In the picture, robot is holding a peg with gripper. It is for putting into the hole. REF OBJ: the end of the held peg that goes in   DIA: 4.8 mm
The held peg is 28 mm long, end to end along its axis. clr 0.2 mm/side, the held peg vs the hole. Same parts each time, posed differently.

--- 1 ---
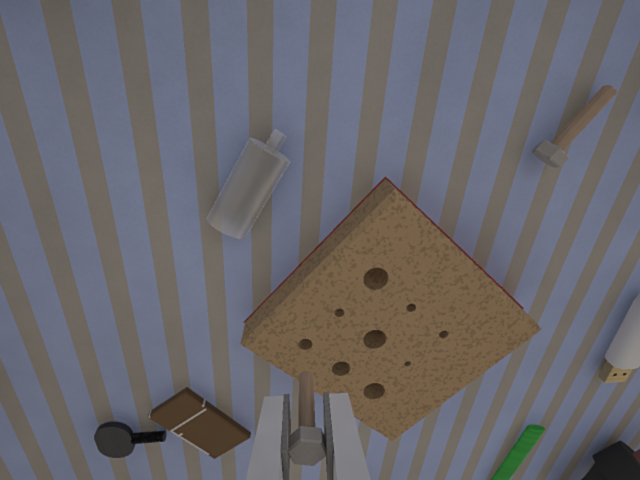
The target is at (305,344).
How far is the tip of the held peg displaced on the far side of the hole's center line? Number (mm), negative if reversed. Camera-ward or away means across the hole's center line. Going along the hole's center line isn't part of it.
0.0
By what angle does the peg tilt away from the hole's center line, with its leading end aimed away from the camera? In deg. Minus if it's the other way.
0.0
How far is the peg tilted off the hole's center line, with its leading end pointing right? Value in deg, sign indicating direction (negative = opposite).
0.0
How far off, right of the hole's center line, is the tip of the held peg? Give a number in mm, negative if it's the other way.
0.0
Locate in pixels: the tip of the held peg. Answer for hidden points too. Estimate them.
(306,374)
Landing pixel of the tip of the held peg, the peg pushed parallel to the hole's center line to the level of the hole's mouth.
(305,344)

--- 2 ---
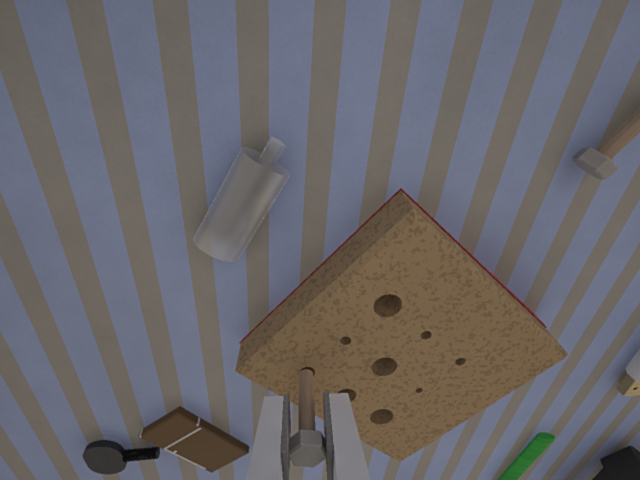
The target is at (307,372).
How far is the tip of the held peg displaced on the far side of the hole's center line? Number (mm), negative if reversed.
-1.2
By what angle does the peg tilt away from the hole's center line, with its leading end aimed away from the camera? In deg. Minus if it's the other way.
0.2
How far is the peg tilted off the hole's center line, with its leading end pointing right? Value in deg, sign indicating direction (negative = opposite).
-0.1
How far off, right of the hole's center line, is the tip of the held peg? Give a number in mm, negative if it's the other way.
-0.5
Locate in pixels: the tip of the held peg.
(305,372)
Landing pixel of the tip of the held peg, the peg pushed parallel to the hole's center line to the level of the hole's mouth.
(305,370)

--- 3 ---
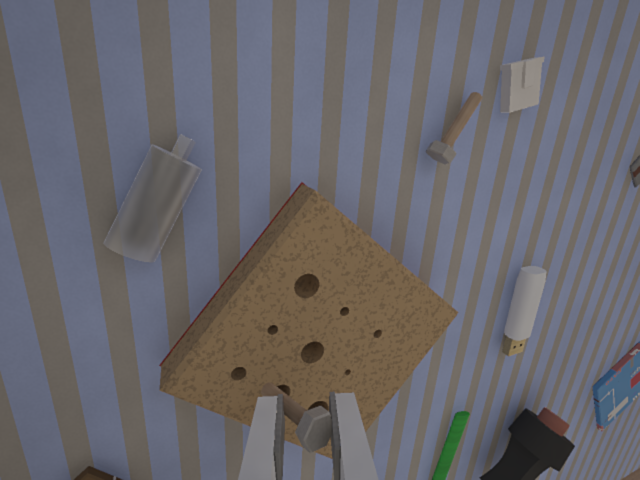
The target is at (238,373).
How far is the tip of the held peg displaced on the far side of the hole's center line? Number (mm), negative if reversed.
5.2
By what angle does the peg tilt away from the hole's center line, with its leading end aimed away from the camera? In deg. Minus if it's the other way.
3.8
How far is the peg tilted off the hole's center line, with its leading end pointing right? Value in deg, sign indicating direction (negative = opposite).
-20.5
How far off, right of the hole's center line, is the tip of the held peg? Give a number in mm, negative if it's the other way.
7.2
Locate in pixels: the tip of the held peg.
(266,388)
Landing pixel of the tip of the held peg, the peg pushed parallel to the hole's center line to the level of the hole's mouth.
(262,377)
